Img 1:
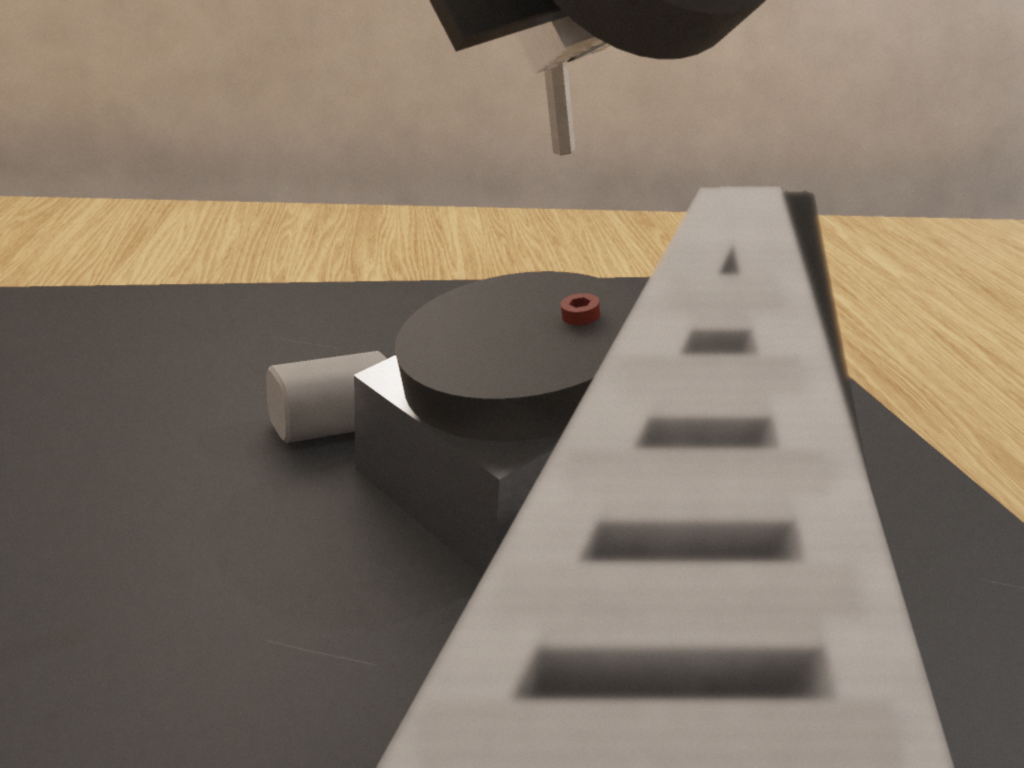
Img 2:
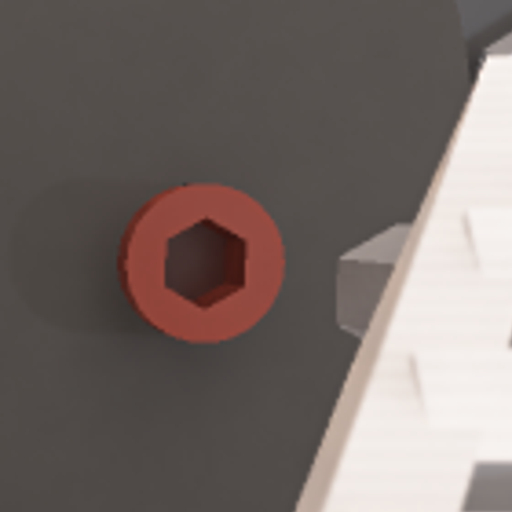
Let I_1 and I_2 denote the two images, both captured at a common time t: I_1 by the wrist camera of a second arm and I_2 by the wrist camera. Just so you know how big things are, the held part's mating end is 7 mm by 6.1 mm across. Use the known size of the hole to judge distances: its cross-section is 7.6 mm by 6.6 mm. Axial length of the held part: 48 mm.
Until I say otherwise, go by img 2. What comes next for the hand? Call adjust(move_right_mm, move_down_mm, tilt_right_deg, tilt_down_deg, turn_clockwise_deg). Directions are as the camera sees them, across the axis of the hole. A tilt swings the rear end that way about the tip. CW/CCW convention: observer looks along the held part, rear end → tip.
adjust(-0.1, 0.2, 0, 0, 0)

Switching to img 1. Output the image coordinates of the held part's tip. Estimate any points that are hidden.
[564, 151]

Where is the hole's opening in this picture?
[579, 302]

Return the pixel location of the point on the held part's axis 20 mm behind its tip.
[557, 87]

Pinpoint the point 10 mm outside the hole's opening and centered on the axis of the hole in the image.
[577, 275]

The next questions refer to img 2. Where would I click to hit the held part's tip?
[391, 290]

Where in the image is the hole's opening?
[205, 263]

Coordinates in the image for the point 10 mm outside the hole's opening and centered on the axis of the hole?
[230, 267]

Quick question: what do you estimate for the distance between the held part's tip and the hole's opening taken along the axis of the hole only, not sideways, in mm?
52.5 mm

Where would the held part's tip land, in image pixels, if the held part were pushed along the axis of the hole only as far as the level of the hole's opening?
[206, 261]

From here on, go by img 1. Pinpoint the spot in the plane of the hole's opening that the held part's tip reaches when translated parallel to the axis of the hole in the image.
[579, 302]

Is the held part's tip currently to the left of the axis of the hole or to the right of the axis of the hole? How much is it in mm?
0.0 mm
